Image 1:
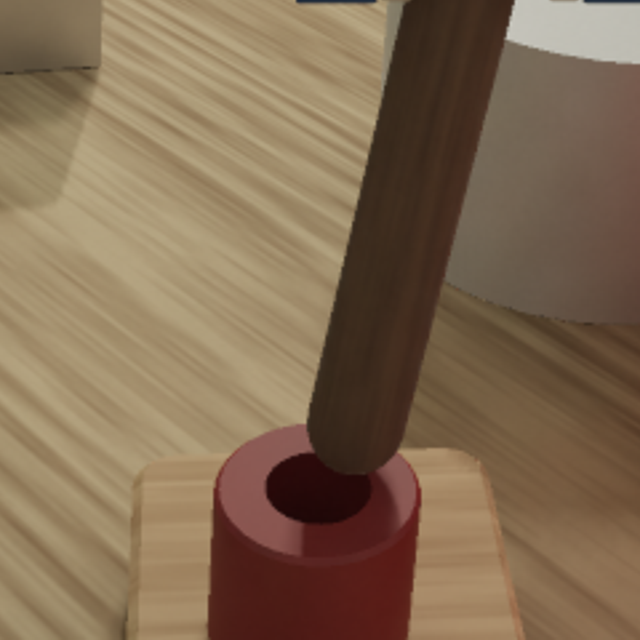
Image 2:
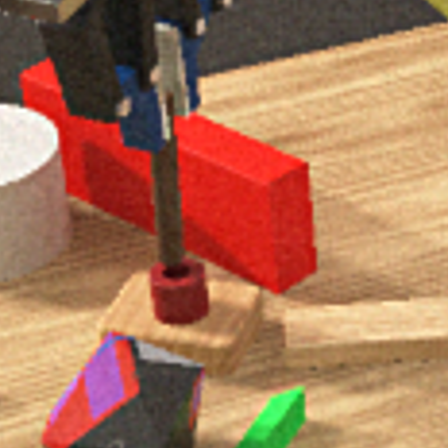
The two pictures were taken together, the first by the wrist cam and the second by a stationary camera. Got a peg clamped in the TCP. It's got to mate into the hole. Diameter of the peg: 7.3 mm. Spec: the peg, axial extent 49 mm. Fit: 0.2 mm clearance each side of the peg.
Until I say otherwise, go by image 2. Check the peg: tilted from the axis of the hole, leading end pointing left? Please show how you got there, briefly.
Leading end at (171, 265)
30 mm back along its center line: (164, 162)
If it were straight, that would be at (159, 169)
The difference has a component of 5.4 px right
At about 3.89 px/mm, that's 5.4 / 3.89 = 1.4 mm
Its upper end leans asin(1.4 / 30) = 3° that way, so its leading end points left
Answer: yes

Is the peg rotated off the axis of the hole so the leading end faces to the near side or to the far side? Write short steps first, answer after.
Leading end at (171, 265)
30 mm back along its center line: (164, 162)
If it were straight, that would be at (159, 169)
The difference has a component of 7.8 px to the far side
At about 1.95 px/mm, that's 7.8 / 1.95 = 4.0 mm
Its upper end leans asin(4.0 / 30) = 8° that way, so its leading end points to the near side
Answer: near side

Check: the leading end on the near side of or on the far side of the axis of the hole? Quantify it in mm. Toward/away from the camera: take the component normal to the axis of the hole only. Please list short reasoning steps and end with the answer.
Image 2: leading end at (171, 265), hole at (176, 271)
Image 1: leading end at (346, 462), hole at (318, 487)
Let g be the gap along the axis, d the offset away from image 2's camera, and s the offset to the right in image 2
s ≈ -1.1 mm
In image 2 it looks 1.8 mm out along the axis: 0.84 g + 0.55 d = 1.8
In image 1 it looks 1.9 mm across the axis (right is positive): 0.85 d + 0.52 s = 1.9
Solving: g = 0.2 mm, d = 2.9 mm
Answer: far side, 2.9 mm
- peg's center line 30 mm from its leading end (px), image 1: (434, 105)
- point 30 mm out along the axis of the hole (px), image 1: (344, 123)
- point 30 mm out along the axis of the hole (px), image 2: (165, 176)
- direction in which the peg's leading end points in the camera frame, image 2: [-0.02, 0.90, 0.43]
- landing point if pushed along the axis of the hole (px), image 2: (171, 266)
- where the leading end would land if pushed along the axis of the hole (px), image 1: (346, 465)

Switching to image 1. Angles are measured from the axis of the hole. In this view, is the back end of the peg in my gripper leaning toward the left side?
No

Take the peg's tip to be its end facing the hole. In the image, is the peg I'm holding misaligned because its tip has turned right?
No

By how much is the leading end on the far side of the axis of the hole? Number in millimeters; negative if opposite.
2.5

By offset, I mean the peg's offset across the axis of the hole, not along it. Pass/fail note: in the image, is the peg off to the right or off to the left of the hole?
Off to the right

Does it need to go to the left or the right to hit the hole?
left
